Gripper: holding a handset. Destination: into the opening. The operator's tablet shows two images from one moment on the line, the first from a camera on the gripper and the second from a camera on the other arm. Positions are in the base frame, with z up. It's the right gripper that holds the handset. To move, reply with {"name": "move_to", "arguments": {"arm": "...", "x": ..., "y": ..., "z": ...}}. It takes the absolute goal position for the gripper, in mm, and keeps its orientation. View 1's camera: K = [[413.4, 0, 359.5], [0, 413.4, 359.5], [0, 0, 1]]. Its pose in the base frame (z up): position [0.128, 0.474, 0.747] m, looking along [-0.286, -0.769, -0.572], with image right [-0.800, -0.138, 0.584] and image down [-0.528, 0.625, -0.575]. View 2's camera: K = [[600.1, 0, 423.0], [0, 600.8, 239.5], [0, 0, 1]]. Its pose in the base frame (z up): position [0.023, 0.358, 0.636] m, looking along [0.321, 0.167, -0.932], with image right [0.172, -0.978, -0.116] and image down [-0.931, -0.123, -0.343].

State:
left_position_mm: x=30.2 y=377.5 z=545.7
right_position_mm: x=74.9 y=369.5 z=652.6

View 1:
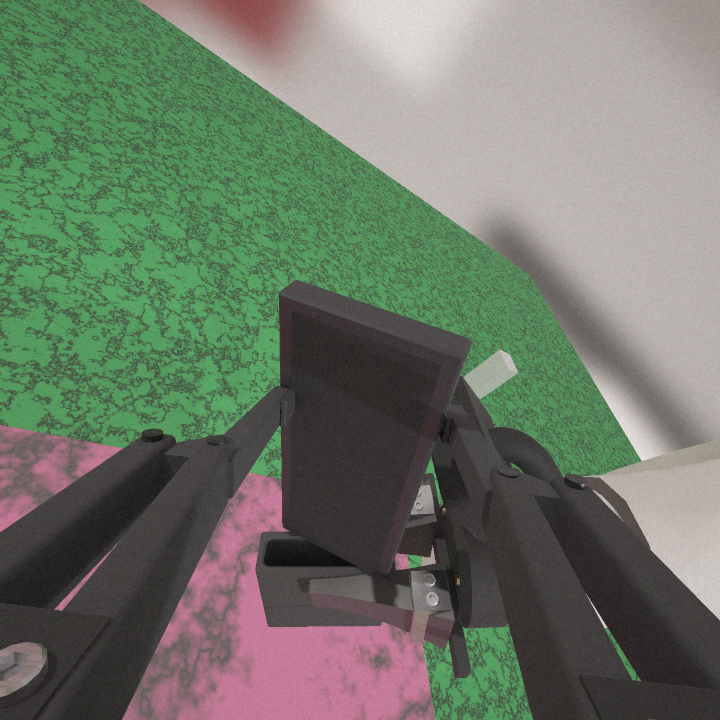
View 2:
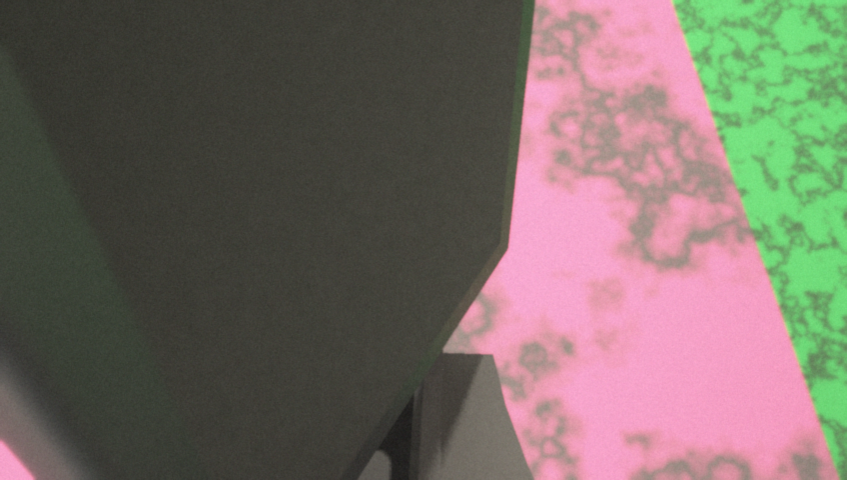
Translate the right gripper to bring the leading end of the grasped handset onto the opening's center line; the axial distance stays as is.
{"name": "move_to", "arguments": {"arm": "right", "x": 78.5, "y": 372.4, "z": 650.3}}
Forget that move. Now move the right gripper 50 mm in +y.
{"name": "move_to", "arguments": {"arm": "right", "x": 74.9, "y": 419.5, "z": 652.6}}
